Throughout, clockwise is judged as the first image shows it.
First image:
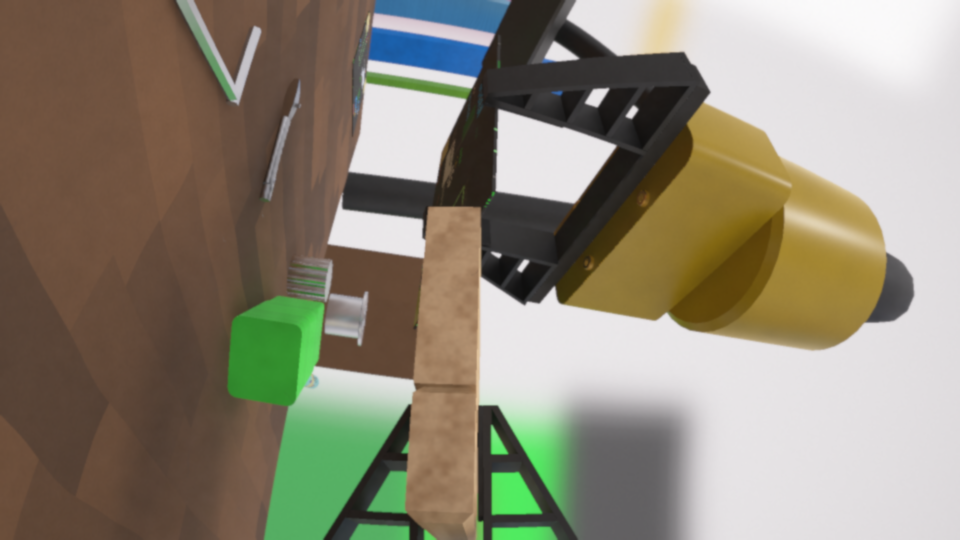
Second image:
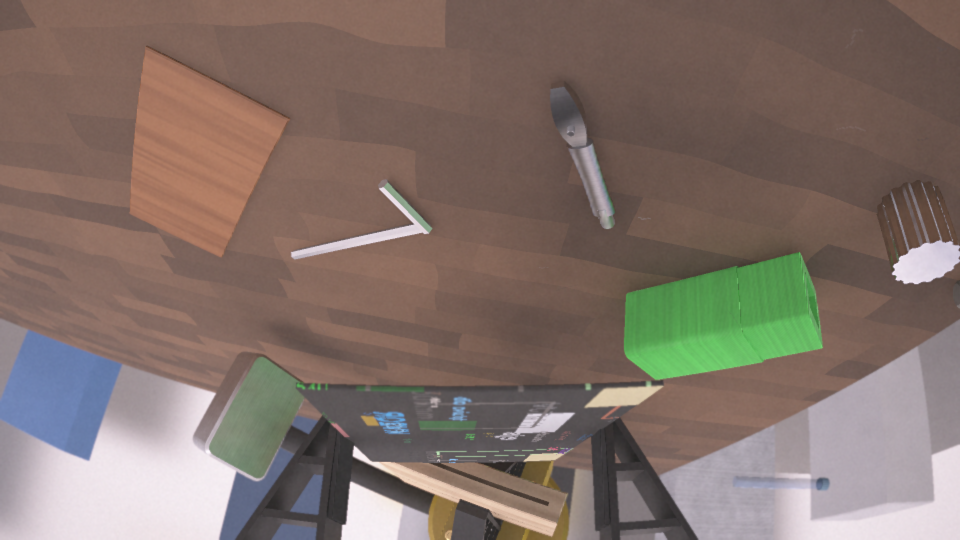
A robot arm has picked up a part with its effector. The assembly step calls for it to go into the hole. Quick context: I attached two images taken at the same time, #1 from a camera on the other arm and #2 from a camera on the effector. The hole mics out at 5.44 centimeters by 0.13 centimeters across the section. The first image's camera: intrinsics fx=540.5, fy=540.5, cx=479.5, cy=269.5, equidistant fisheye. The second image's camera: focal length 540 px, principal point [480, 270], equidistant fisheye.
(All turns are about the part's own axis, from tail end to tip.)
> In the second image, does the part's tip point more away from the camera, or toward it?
away

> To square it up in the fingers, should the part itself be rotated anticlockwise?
yes
